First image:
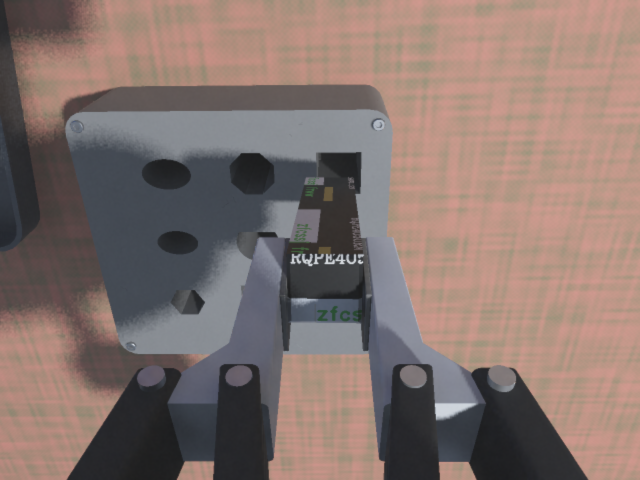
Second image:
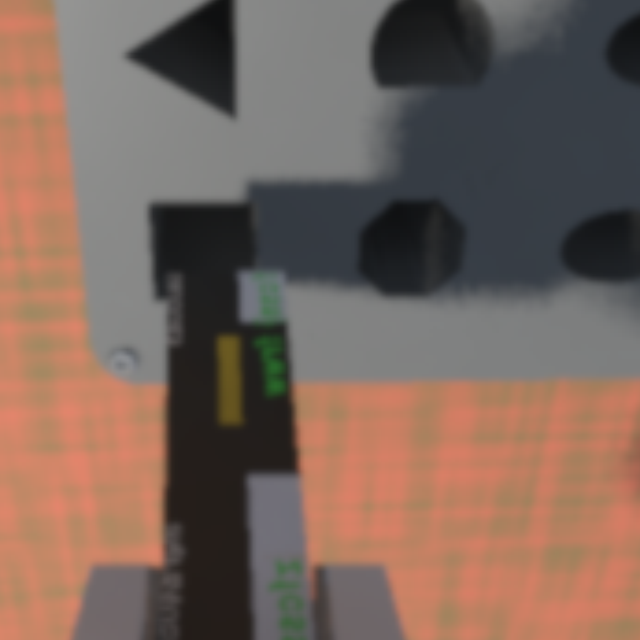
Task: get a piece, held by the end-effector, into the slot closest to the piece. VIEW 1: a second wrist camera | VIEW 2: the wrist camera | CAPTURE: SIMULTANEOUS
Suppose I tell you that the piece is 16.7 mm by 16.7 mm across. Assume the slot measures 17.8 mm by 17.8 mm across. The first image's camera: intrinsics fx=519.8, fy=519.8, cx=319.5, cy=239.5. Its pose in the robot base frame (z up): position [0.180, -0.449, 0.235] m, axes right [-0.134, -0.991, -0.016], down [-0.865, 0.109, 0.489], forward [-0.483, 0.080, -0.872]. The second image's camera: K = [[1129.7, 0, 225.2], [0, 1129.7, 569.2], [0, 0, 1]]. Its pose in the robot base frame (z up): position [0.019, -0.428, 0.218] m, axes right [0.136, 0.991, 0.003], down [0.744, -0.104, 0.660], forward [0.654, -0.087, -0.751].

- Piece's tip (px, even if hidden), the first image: (329, 199)
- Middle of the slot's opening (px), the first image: (338, 173)
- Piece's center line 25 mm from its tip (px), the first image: (328, 220)
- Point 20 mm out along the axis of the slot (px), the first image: (339, 194)
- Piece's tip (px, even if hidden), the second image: (226, 314)
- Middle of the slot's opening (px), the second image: (204, 253)
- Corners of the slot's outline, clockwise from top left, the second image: (147, 202), (257, 200), (257, 300), (153, 302)
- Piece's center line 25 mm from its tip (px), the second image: (229, 430)
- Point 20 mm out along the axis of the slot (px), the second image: (202, 311)
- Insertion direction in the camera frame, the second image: [0.00, -0.66, 0.75]
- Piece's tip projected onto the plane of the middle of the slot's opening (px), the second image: (225, 247)
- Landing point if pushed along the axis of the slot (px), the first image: (329, 175)

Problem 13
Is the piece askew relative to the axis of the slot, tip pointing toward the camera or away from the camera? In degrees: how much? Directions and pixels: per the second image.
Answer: 9.7° toward

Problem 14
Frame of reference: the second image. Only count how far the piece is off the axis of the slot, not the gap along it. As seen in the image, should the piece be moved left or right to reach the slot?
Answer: Left

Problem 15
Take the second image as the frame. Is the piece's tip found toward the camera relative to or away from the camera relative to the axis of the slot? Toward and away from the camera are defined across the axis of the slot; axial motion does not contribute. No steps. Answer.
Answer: Toward

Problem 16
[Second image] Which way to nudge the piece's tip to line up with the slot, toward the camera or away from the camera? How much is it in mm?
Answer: 1 mm away
